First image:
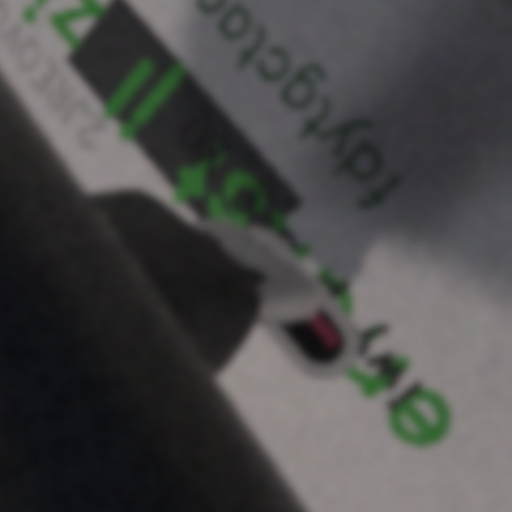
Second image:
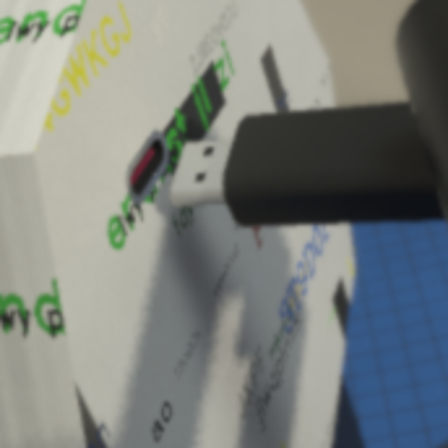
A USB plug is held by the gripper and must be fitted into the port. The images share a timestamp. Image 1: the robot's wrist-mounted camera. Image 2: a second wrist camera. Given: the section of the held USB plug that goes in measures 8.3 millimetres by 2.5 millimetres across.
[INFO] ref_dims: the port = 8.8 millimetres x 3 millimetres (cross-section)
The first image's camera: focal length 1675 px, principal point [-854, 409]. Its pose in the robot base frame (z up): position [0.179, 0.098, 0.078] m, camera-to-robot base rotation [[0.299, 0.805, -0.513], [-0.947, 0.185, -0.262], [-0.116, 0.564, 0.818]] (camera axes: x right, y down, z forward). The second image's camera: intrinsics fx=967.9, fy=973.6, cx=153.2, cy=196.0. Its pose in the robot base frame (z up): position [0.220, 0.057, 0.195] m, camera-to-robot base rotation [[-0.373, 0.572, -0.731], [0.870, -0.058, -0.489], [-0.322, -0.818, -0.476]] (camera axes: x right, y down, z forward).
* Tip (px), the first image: [264, 267]
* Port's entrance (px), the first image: [289, 302]
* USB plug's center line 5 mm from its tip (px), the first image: [198, 277]
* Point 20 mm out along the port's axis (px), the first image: [18, 361]
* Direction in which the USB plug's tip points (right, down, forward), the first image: [0.95, -0.13, 0.28]
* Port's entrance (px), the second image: [147, 166]
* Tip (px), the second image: [179, 174]
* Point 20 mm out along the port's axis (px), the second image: [327, 151]
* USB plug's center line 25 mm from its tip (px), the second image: [415, 160]
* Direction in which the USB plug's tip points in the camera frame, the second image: [-0.89, 0.04, 0.44]
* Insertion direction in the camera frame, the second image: [-0.87, 0.06, 0.49]
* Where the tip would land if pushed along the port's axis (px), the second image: [159, 175]
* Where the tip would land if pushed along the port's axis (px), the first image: [297, 260]
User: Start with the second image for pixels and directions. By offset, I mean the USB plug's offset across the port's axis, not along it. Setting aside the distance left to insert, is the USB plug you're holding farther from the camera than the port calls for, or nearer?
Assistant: Farther
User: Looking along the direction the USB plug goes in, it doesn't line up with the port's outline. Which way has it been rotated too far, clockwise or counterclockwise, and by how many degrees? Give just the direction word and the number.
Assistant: counterclockwise 14
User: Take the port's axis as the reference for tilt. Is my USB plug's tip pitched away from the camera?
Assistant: No.
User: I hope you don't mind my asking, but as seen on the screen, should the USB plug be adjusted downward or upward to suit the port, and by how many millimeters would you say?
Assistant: Upward, 1 mm
